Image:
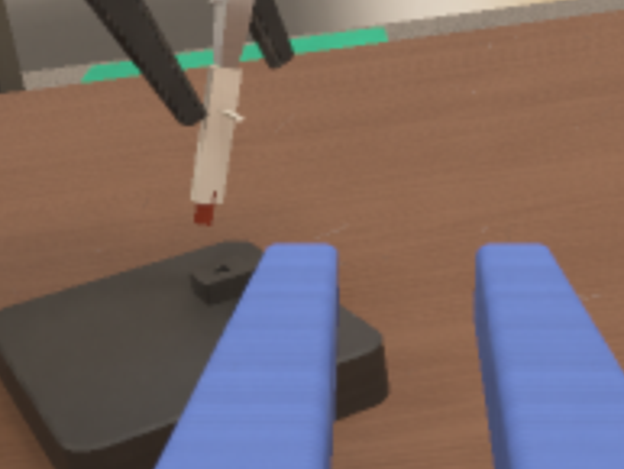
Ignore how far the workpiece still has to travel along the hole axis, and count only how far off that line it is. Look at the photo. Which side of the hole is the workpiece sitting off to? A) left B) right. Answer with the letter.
A

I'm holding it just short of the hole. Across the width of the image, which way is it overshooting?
To the left.

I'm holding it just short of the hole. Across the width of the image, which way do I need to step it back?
To the right.

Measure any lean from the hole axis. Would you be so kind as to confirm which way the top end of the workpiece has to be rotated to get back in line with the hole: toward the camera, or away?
Toward

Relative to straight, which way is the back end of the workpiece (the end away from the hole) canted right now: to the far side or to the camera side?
Far side

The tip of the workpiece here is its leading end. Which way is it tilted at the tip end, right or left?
left
